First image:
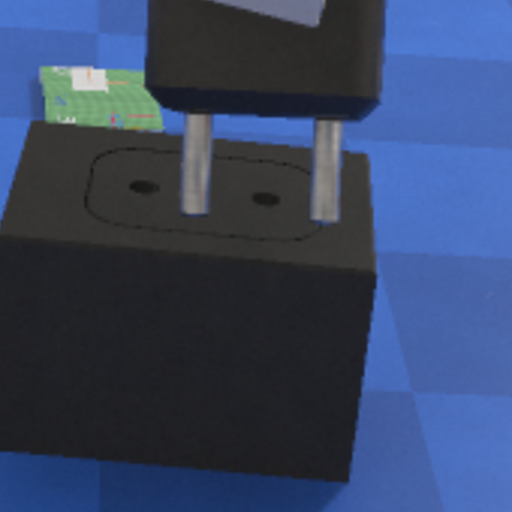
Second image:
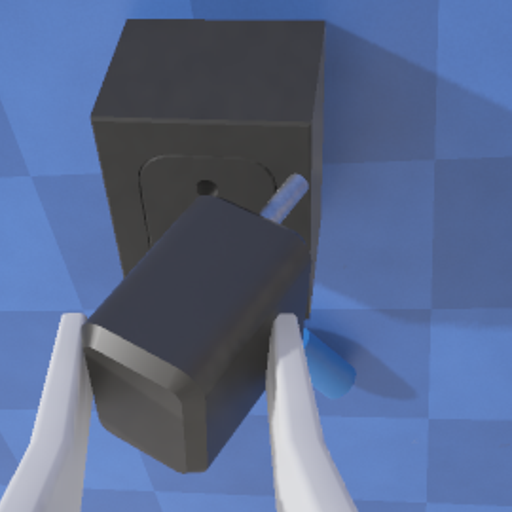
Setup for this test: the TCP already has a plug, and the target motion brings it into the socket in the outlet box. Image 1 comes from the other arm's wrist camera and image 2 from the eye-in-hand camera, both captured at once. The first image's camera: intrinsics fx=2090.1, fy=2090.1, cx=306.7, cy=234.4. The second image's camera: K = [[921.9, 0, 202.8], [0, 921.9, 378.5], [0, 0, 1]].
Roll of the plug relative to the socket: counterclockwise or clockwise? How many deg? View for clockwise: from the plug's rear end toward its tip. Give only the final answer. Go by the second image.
Clockwise, 5 degrees
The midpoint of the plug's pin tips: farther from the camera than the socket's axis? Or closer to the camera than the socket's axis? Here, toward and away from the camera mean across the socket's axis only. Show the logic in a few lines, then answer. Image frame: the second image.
The second image: tip at (296, 215), socket at (210, 223)
The first image: tip at (258, 220), socket at (205, 193)
Let g be the gap along the axis, d the offset away from the second image's camera, and s the offset to the right in the second image
s ≈ 17.6 mm
In the second image it looks -5.4 mm out along the axis: 0.68 g + 0.73 d - 0.05 s = -5.4
In the first image it looks 8.1 mm across the axis (right is positive): -0.98 d - 0.18 s = 8.1
Solving: g = 5.7 mm, d = -11.5 mm
Answer: Closer
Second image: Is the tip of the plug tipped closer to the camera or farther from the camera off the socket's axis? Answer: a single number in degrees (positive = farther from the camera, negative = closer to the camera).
-7
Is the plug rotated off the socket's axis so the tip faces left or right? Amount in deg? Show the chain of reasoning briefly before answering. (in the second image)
Tip at (296, 215)
50 mm back along its center line: (156, 390)
If it were straight, that would be at (269, 412)
The difference has a component of 116.3 px left
At about 5.73 px/mm, that's 116.3 / 5.73 = 20.3 mm
Its rear end leans asin(20.3 / 50) = 24° that way, so its tip points right
Answer: Right, 24 degrees
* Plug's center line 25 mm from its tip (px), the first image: (267, 49)
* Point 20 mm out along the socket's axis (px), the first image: (216, 74)
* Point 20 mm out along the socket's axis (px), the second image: (195, 289)
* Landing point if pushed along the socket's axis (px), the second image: (299, 197)
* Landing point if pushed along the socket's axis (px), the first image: (254, 253)
